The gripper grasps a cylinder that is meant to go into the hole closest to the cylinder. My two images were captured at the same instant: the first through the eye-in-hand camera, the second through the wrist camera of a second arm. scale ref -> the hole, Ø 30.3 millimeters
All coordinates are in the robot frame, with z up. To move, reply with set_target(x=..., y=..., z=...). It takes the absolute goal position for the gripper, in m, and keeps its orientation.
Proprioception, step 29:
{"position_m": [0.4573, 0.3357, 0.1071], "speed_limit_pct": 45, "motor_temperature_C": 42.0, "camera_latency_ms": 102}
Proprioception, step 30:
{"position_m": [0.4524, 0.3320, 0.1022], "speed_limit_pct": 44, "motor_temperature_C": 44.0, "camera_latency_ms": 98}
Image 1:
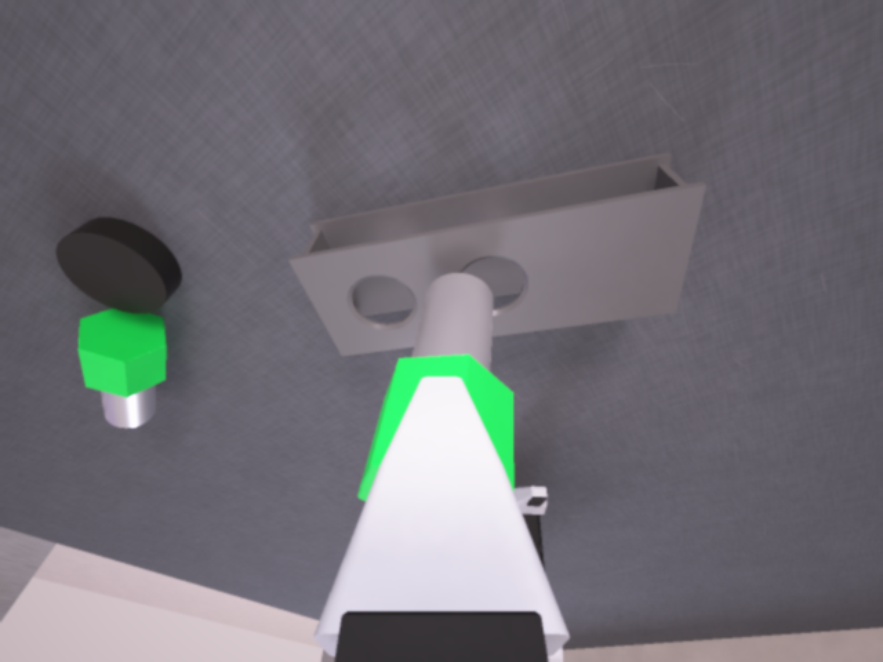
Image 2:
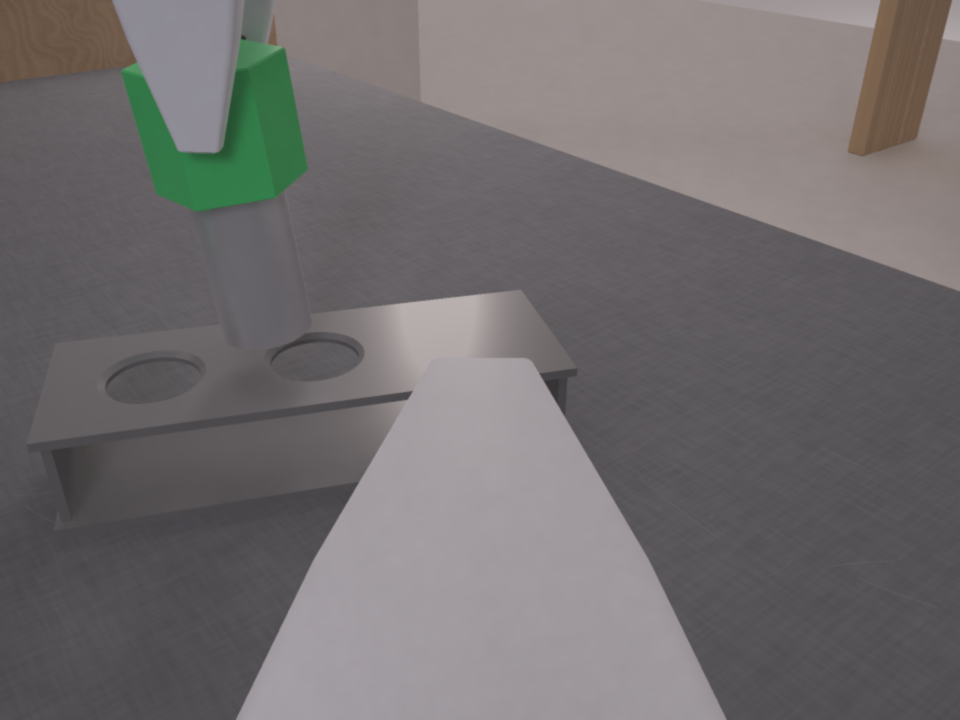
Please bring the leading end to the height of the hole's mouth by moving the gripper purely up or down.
set_target(x=0.4524, y=0.3320, z=0.0912)
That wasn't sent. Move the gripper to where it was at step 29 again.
set_target(x=0.4573, y=0.3357, z=0.1071)
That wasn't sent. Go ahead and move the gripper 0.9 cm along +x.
set_target(x=0.4614, y=0.3320, z=0.1022)
